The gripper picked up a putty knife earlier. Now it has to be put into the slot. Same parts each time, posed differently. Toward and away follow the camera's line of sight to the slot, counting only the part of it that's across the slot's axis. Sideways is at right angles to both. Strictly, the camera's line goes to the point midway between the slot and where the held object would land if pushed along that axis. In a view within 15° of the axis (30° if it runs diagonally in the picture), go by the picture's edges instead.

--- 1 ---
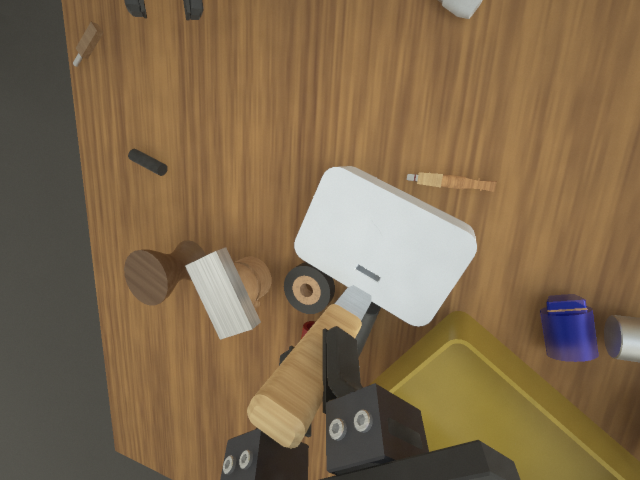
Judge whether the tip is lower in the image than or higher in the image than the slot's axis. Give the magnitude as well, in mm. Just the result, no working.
Lower, 1 mm
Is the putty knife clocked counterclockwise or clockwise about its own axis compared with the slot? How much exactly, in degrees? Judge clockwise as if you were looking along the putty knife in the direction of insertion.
Counterclockwise, 0.1 degrees
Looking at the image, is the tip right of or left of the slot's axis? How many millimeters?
Right, 4 mm
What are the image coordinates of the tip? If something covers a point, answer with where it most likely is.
(362, 291)

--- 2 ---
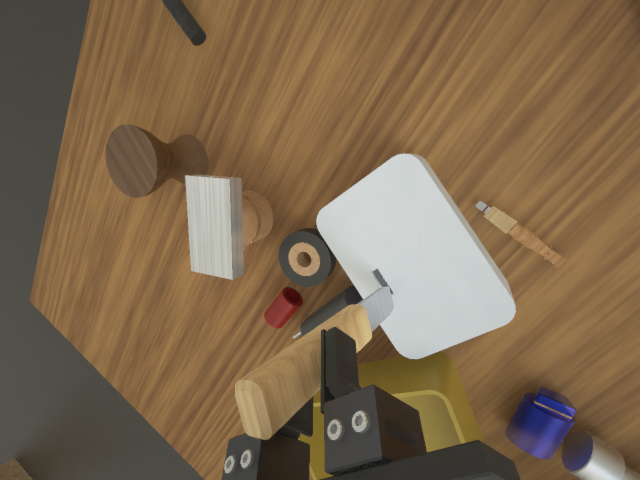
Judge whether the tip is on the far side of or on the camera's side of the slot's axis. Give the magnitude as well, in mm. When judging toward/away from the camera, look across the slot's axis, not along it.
Far side, 2 mm
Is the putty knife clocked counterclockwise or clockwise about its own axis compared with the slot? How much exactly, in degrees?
Clockwise, 17.8 degrees
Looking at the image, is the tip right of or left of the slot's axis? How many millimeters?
Right, 8 mm
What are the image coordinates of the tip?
(390, 296)

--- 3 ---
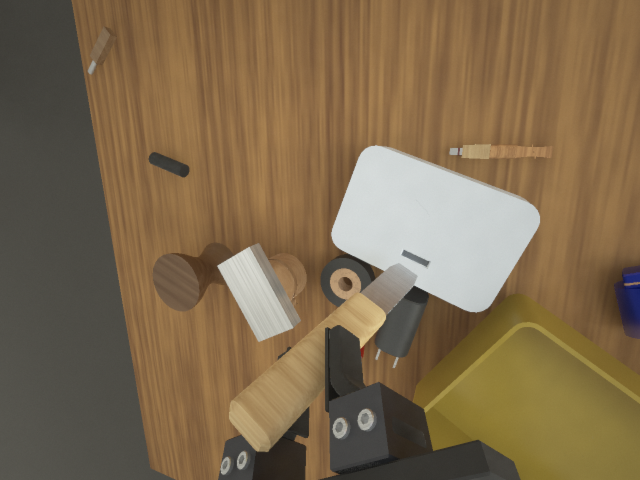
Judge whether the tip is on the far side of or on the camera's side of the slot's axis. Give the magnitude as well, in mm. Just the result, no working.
Camera's side, 2 mm
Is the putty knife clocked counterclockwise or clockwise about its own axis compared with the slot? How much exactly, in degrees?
Clockwise, 5.4 degrees
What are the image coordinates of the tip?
(407, 269)

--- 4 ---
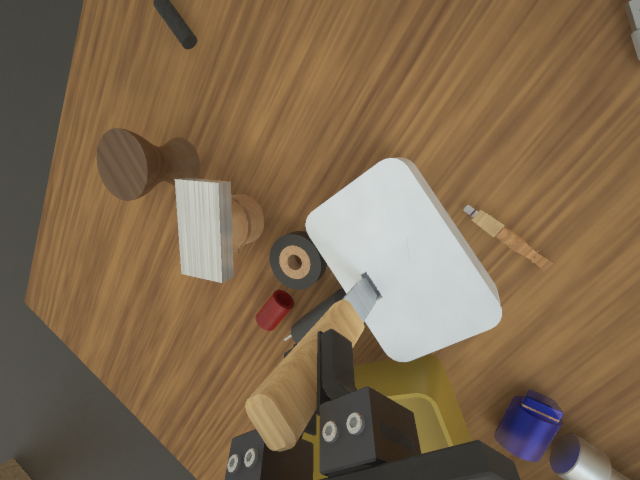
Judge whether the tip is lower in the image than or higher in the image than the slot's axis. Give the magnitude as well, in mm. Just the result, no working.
0 mm
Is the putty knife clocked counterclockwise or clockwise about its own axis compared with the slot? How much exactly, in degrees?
0.0 degrees
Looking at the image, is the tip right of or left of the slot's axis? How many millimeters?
0 mm
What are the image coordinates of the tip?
(370, 286)

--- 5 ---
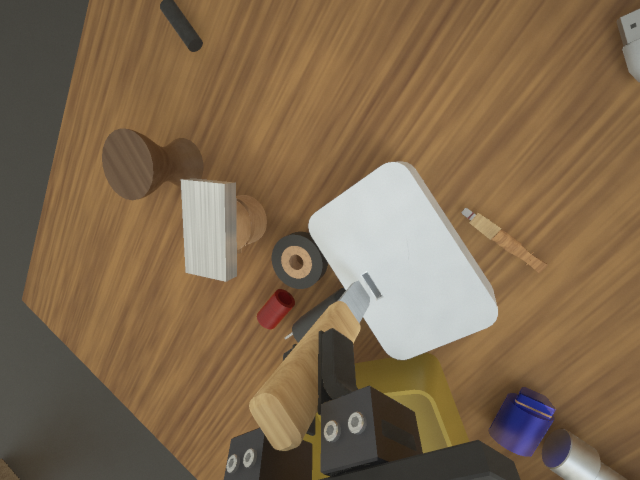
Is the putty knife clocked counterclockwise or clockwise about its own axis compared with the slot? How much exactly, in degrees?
Counterclockwise, 0.9 degrees
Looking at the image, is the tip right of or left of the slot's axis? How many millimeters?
Left, 3 mm
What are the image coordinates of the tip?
(363, 289)

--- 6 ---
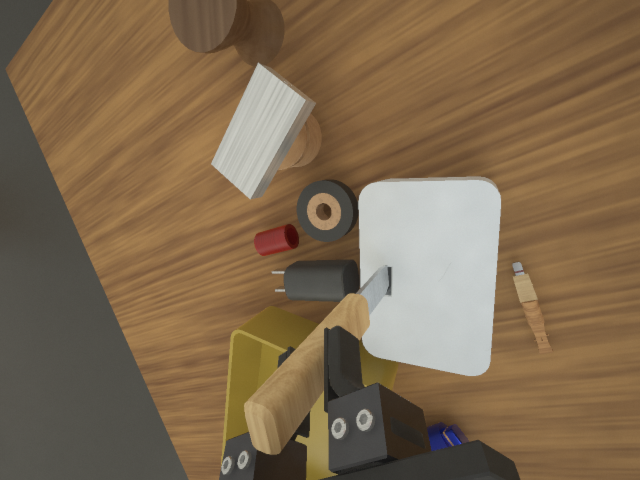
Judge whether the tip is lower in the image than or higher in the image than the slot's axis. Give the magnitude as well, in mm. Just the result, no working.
Higher, 4 mm
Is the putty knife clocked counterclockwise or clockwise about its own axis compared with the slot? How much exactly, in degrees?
Counterclockwise, 3.2 degrees
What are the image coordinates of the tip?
(387, 275)

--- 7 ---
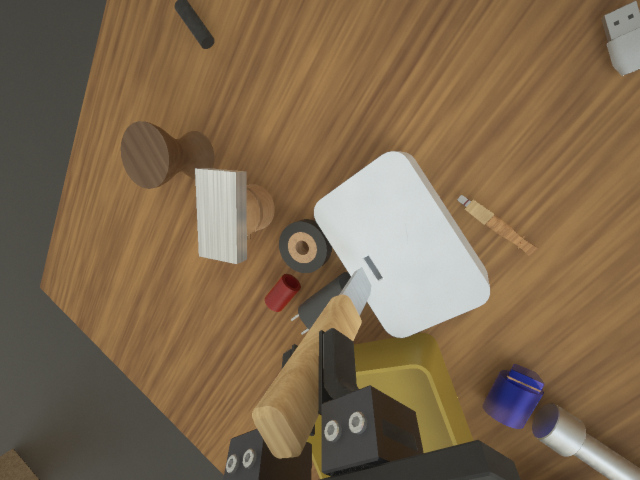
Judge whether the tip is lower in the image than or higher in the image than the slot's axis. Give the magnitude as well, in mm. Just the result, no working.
Higher, 2 mm
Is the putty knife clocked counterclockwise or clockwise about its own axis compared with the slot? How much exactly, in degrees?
Clockwise, 8.2 degrees
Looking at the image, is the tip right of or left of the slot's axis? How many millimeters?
Right, 2 mm
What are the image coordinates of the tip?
(366, 276)

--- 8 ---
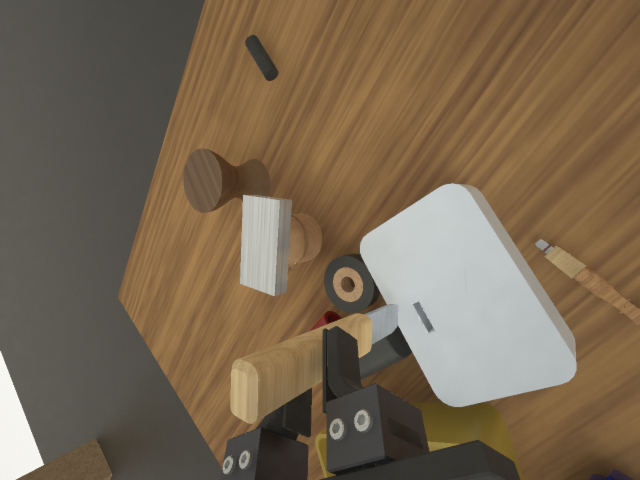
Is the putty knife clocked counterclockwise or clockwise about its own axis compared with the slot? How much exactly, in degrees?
Clockwise, 31.8 degrees
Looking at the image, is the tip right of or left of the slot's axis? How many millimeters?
Left, 12 mm
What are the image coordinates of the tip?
(397, 315)
